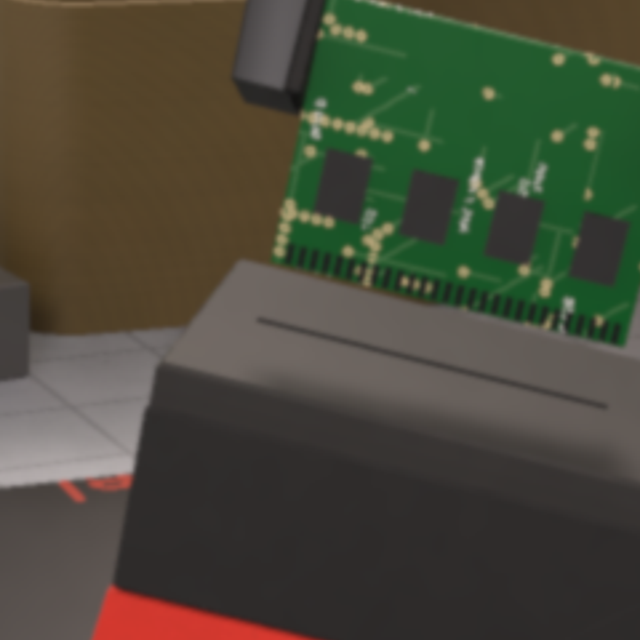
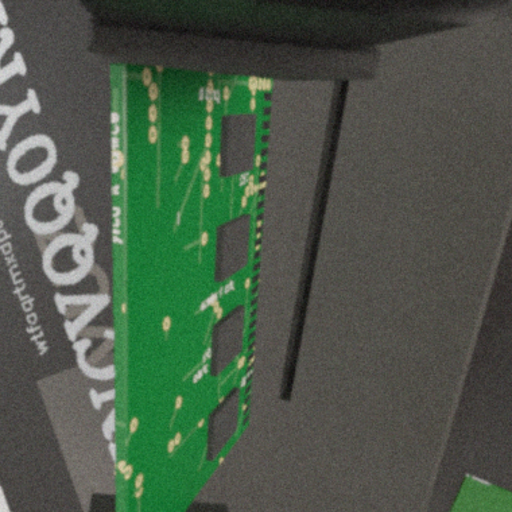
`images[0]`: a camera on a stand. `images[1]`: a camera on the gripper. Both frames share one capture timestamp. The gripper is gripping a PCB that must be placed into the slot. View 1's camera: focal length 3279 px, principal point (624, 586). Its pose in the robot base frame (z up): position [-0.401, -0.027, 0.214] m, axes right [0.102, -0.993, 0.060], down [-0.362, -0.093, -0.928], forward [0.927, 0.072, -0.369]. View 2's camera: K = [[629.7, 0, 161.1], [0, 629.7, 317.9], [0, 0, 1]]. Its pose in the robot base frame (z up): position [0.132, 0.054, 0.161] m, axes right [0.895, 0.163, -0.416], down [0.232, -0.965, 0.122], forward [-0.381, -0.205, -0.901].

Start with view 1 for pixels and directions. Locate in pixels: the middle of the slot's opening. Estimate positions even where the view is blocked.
(432, 363)

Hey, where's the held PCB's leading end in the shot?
(448, 304)

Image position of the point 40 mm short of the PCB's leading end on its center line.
(504, 68)

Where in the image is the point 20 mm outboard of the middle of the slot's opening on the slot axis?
(457, 249)

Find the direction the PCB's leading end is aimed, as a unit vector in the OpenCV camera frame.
[-0.24, 0.89, 0.38]

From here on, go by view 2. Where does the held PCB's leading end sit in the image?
(255, 266)

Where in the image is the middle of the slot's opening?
(310, 253)

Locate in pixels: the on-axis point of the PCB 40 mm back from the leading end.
(143, 346)

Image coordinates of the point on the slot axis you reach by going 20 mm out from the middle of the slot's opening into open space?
(279, 278)

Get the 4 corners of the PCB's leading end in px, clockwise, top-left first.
(262, 84), (273, 84), (249, 419), (241, 417)

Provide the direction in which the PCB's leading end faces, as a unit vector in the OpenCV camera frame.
[0.44, -0.29, 0.85]

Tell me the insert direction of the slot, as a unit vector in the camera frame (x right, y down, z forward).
[0.44, -0.28, 0.86]

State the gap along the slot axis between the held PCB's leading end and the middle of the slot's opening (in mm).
12.6 mm

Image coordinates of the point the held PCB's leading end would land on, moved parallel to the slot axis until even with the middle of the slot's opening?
(276, 252)

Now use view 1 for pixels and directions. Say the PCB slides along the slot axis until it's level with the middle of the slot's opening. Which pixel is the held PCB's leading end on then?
(433, 376)

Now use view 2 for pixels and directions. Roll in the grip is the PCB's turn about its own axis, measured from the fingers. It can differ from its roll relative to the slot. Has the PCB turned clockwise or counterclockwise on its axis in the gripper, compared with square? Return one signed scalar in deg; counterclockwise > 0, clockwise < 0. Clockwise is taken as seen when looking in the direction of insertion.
4.5

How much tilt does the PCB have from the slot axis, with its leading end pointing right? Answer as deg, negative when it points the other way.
0.3

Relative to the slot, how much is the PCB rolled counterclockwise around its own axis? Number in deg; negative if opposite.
4.5

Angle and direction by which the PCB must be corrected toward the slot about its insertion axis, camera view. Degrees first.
4.5° clockwise
